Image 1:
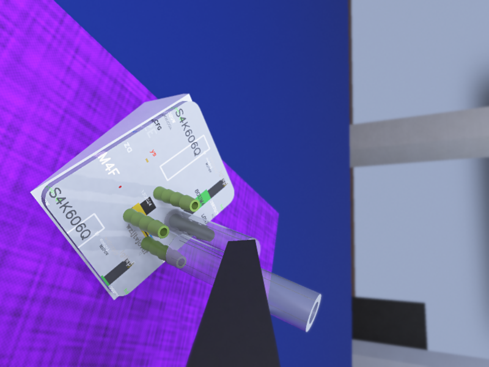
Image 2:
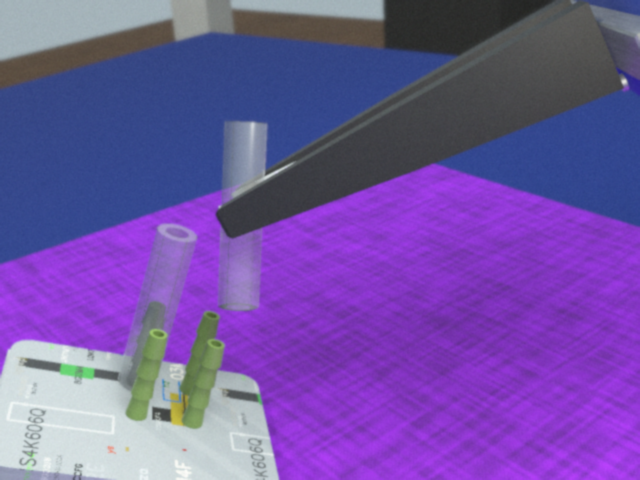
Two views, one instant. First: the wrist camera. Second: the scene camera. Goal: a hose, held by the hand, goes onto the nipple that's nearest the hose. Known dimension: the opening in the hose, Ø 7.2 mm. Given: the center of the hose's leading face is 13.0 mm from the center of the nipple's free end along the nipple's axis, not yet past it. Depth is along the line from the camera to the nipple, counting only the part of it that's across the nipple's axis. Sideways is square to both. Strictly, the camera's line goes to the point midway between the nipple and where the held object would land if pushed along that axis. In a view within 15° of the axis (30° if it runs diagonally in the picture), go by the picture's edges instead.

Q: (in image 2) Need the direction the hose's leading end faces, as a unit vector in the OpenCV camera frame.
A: [-0.05, 0.99, 0.11]
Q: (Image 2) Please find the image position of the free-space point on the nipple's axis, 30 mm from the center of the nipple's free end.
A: (243, 256)
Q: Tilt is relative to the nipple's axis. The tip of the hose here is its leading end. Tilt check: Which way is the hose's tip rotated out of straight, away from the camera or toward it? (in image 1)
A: The tip is rotated 20° toward the camera.
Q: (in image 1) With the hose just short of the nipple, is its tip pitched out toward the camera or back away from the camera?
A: Out toward the camera
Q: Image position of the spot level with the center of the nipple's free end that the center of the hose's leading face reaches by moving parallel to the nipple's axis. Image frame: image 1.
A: (158, 239)
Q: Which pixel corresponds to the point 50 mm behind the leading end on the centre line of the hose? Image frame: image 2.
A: (245, 139)
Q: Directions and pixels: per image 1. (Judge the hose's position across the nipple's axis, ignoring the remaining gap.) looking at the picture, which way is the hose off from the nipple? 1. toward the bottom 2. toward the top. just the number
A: 1
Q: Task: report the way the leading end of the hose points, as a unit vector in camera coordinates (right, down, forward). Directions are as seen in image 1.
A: [-0.86, -0.28, 0.42]
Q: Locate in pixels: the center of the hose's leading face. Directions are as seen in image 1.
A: (176, 249)
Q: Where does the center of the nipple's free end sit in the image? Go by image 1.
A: (163, 232)
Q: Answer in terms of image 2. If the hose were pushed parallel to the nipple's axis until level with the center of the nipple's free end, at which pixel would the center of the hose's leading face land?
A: (226, 343)
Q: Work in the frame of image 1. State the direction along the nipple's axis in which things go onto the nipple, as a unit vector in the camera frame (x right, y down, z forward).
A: [-0.69, -0.16, 0.71]
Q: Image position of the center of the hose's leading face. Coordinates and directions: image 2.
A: (238, 307)
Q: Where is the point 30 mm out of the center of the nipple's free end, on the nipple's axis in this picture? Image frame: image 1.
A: (209, 254)
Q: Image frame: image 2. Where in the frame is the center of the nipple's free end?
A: (216, 343)
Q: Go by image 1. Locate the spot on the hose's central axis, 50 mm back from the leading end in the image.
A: (299, 306)
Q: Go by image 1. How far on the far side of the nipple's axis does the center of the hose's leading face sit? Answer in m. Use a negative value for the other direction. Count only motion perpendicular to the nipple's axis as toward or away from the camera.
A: -0.0004
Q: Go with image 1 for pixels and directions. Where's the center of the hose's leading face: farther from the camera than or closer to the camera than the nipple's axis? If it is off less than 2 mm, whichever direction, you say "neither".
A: neither
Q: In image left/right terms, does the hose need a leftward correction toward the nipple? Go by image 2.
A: Yes
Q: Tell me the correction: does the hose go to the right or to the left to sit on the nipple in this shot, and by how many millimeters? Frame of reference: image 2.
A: To the left, 3.1 millimeters
